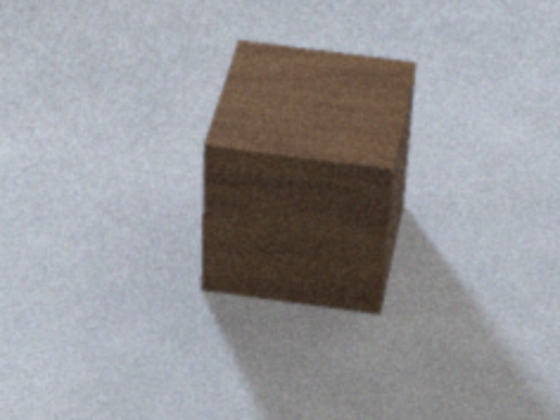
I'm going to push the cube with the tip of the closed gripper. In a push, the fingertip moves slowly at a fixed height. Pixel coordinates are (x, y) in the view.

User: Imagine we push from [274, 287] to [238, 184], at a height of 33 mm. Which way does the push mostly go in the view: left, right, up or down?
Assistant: up

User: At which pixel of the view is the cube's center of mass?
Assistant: [308, 176]

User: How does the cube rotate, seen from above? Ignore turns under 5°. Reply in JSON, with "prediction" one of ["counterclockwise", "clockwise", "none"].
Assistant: {"prediction": "clockwise"}
